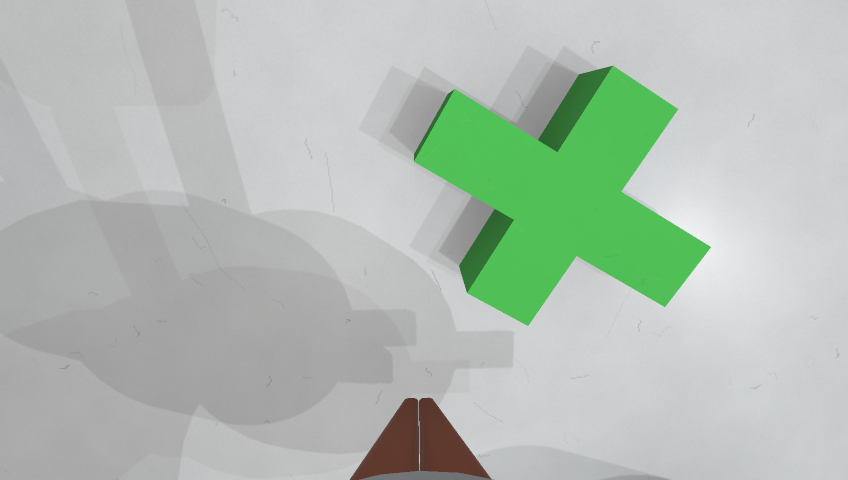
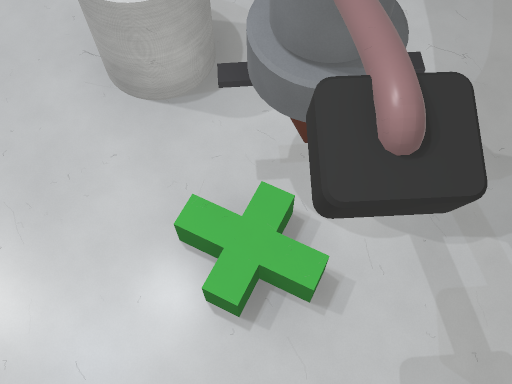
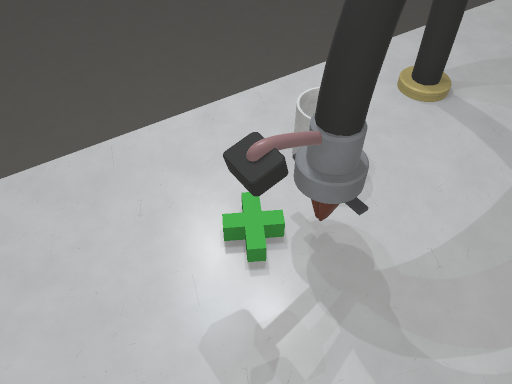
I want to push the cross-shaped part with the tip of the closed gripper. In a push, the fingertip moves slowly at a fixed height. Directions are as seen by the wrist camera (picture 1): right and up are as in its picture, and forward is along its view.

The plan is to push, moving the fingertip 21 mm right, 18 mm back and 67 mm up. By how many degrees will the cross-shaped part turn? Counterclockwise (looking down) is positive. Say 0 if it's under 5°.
-23

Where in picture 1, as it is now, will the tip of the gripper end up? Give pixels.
(486, 218)

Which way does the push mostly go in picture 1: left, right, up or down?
up

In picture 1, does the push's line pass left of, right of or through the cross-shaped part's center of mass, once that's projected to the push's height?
Left of it

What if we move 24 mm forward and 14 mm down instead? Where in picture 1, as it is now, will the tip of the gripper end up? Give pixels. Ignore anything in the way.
(419, 424)

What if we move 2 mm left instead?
(413, 413)

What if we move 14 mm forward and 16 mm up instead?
(419, 356)

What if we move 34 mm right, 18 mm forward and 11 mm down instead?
(507, 422)
